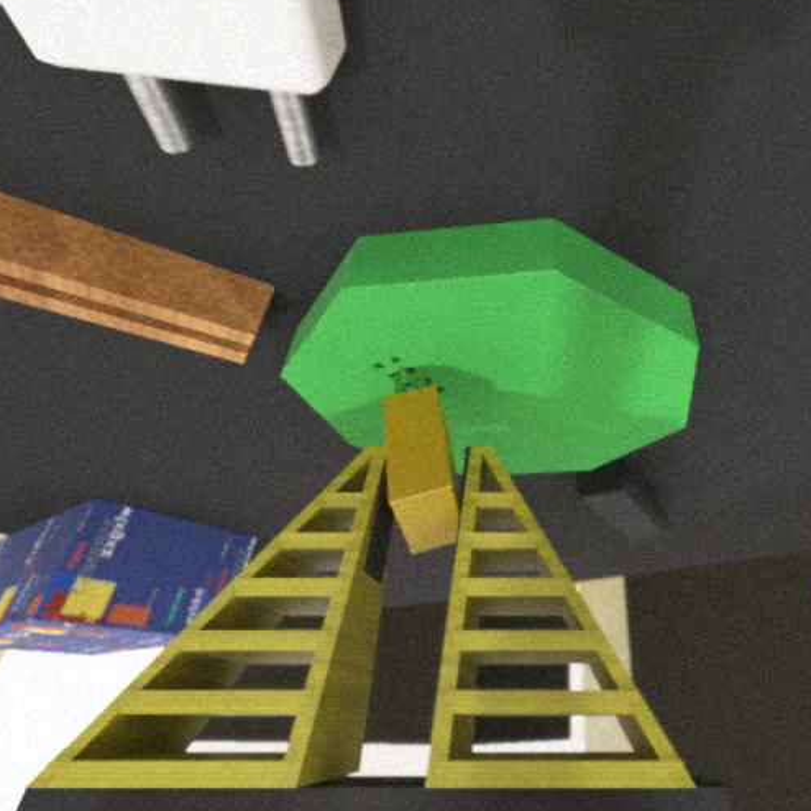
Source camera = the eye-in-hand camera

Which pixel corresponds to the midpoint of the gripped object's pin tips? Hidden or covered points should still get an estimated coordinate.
[415, 392]

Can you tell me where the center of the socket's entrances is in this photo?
[410, 378]

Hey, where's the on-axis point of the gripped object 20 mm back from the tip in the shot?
[424, 465]

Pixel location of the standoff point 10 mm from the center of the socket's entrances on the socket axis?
[402, 417]

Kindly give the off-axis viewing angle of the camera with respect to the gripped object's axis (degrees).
50

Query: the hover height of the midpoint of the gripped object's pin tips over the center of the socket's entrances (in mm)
2.4

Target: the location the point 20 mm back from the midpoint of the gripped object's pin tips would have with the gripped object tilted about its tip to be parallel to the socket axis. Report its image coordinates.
[400, 476]

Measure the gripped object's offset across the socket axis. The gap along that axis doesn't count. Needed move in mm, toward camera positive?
1.7 mm

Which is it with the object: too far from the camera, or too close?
Too far from the camera, 1.7 mm.

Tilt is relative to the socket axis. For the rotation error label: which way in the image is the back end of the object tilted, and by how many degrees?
Right, 13°

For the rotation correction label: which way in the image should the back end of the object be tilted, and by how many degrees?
Left, 13°

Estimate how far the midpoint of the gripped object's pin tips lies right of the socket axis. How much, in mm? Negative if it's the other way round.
1.8

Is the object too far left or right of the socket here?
right

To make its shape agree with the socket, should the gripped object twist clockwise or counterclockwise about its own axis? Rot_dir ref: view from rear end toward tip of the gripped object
counterclockwise

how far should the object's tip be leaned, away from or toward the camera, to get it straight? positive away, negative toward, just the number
-14°

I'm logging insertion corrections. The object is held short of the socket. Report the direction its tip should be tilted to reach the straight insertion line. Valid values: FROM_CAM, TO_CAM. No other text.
TO_CAM
